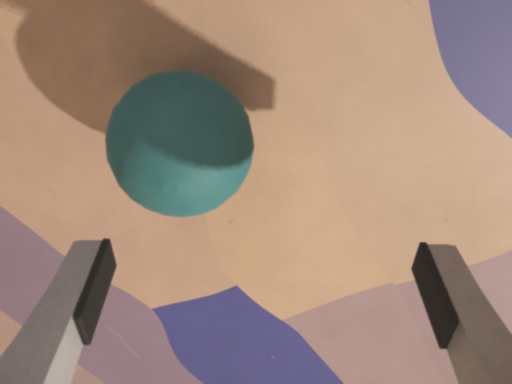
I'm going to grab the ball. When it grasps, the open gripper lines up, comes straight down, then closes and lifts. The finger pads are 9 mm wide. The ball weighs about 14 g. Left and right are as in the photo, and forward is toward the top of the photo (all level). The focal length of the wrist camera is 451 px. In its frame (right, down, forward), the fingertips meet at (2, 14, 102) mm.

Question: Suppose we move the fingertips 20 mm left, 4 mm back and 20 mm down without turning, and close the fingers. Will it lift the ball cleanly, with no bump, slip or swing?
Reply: No

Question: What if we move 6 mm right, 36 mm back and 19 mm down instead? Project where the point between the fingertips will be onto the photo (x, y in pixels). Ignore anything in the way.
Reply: (282, 289)

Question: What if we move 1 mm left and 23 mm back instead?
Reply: (259, 316)

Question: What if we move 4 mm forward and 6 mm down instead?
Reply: (264, 220)

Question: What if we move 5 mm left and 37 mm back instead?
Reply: (246, 347)
